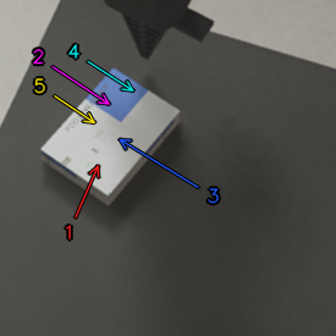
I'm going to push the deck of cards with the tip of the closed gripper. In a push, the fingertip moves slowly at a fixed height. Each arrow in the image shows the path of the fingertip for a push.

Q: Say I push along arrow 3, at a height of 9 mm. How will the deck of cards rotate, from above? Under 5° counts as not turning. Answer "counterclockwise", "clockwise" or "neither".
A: neither
